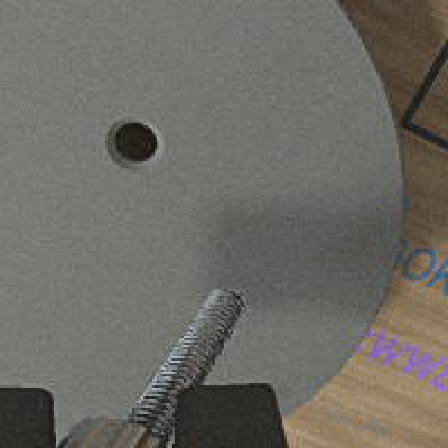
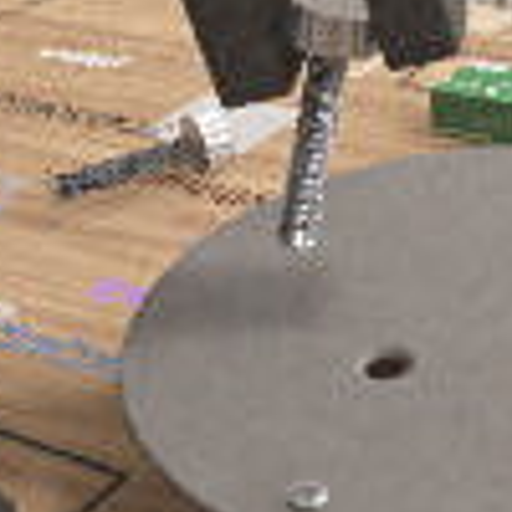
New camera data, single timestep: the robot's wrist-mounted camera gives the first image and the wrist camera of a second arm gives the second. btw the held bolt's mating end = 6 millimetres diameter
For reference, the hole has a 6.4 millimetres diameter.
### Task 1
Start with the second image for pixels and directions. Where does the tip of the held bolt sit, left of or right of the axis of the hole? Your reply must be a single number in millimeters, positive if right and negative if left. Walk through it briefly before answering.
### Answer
Tip at (294, 239), hole at (385, 362)
Gap along the axis ≈ 8.9 mm
Pushed straight in, it lands at (300, 290)
Its miss has a component of 76.9 px left
Scale that way ≈ 6.86 px/mm
Offset = 76.9 / 6.86 = 11.2 mm
So: -11.2

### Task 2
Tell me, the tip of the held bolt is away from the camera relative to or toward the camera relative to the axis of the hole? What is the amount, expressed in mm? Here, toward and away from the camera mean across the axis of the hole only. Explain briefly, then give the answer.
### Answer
The second image: tip at (294, 239), hole at (385, 362)
The first image: tip at (228, 303), hole at (134, 144)
Let g be the gap along the axis, d the offset away from the second image's camera, and s the offset to the right in the second image
s ≈ -11.2 mm
In the second image it looks 19.5 mm out along the axis: 0.84 g + 0.55 d + 0.02 s = 19.5
In the first image it looks 21.5 mm across the axis (right is positive): 0.55 d - 0.84 s = 21.5
Solving: g = 9.1 mm, d = 22.0 mm
So: away, 22.0 mm

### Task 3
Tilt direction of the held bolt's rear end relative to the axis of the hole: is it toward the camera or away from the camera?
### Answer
toward

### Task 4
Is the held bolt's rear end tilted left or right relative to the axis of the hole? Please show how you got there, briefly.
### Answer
Tip at (294, 239)
30 mm back along its center line: (328, 56)
If it were straight, that would be at (273, 53)
The difference has a component of 54.6 px right
At about 7.09 px/mm, that's 54.6 / 7.09 = 7.7 mm
Its rear end leans asin(7.7 / 30) = 15° that way, so its tip points left
So: right
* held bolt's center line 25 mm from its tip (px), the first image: (155, 419)
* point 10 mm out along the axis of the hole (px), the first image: (120, 176)
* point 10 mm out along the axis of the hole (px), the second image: (379, 301)
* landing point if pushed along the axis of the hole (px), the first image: (233, 269)
